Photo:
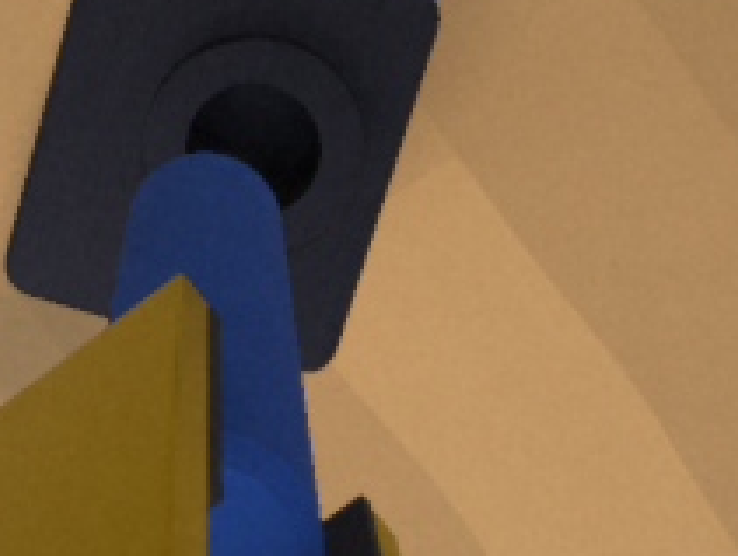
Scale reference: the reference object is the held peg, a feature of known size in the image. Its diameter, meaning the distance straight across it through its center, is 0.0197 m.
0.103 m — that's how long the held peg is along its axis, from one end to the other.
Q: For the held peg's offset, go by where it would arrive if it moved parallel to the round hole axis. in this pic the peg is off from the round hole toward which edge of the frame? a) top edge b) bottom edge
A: a
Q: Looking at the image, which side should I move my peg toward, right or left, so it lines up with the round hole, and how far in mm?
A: Right, 4.5 mm
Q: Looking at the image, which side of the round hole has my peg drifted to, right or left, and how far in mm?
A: Left, 4.5 mm
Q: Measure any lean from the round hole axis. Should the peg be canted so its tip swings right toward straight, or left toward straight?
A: Right
